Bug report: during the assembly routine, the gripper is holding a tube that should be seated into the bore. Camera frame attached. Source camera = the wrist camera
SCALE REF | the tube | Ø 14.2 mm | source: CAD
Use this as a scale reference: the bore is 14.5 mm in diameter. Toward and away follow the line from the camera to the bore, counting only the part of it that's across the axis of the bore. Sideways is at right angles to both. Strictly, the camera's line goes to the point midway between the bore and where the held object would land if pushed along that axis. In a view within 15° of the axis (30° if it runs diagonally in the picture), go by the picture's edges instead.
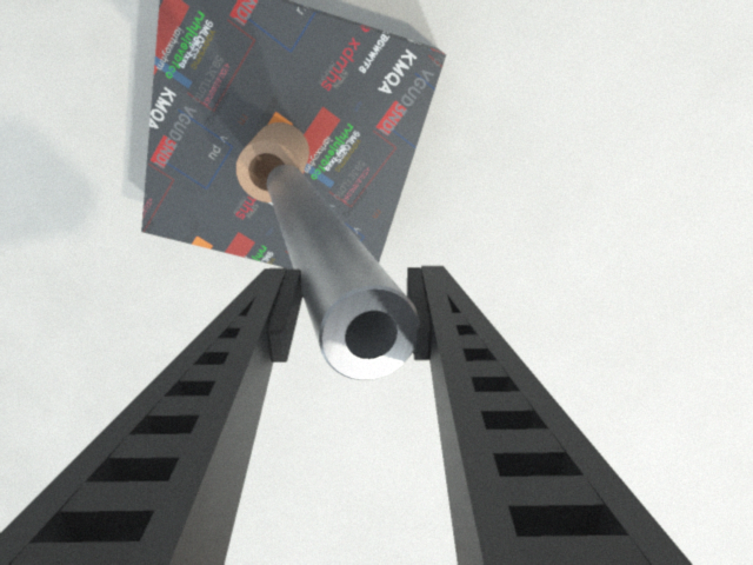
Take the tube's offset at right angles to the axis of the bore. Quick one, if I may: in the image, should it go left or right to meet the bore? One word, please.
left
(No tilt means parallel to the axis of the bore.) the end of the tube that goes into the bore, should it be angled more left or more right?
right
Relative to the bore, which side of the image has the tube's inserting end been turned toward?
Left
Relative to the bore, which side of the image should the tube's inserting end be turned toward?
Right
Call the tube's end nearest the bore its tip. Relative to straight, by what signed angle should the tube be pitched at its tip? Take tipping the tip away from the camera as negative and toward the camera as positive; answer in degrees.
+15°
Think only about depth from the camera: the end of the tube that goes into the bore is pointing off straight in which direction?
Away from the camera
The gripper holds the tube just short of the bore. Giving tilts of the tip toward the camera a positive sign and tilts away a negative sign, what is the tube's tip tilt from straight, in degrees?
-15°
